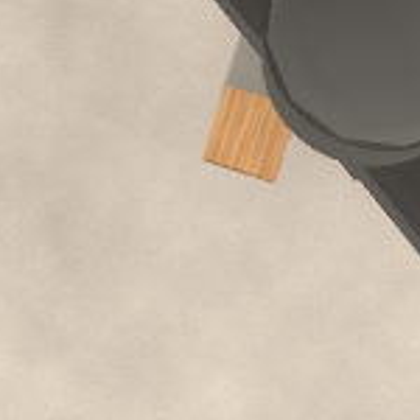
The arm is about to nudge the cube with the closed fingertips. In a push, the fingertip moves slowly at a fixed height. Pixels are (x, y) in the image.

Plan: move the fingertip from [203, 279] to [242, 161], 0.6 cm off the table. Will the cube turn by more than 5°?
No
